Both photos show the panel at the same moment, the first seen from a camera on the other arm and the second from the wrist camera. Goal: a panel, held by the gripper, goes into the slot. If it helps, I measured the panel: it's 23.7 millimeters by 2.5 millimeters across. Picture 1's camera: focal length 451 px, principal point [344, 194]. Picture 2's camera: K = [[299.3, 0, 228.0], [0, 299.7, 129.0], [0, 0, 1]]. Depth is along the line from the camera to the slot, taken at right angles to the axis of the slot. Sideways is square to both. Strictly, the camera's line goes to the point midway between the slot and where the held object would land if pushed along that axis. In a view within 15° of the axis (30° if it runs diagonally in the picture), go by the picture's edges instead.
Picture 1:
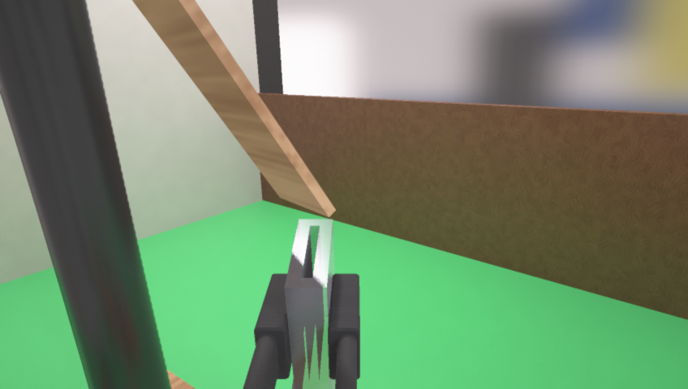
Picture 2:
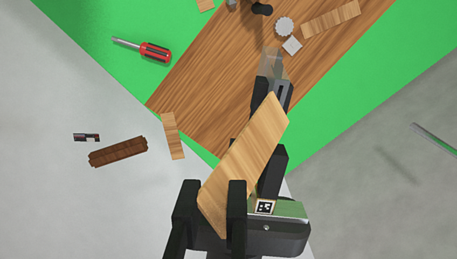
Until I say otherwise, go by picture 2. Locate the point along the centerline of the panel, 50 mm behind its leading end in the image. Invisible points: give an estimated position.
[249, 155]

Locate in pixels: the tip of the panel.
[279, 106]

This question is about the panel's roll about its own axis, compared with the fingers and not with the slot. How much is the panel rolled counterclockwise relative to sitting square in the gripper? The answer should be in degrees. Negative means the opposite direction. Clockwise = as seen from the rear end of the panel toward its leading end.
32

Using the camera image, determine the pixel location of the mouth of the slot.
[277, 101]

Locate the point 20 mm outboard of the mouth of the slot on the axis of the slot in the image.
[282, 116]

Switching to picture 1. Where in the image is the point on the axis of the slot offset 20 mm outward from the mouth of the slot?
[307, 183]

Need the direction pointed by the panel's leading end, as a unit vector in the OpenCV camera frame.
[0.46, 0.71, 0.53]

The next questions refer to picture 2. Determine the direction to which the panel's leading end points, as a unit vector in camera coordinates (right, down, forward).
[0.44, -0.56, 0.70]

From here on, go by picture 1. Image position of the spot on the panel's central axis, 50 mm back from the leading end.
[181, 29]

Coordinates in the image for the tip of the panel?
[306, 203]

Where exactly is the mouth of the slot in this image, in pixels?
[311, 249]

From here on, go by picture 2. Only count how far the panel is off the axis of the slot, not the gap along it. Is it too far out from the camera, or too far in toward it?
Too far in toward the camera, 2.8 mm.

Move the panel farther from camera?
Yes

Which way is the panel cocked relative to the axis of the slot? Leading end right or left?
right

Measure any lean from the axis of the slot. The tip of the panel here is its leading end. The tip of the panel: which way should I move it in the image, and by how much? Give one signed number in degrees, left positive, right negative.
27°

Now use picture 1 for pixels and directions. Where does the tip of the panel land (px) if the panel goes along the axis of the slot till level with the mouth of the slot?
[308, 243]

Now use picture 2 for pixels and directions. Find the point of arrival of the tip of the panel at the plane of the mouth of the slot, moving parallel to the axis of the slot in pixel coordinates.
[276, 97]

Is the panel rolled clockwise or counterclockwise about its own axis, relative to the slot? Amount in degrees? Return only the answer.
counterclockwise, 42°

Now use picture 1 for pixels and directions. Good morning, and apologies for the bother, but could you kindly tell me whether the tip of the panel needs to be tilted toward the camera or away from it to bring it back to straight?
Toward

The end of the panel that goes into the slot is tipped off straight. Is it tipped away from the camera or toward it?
away
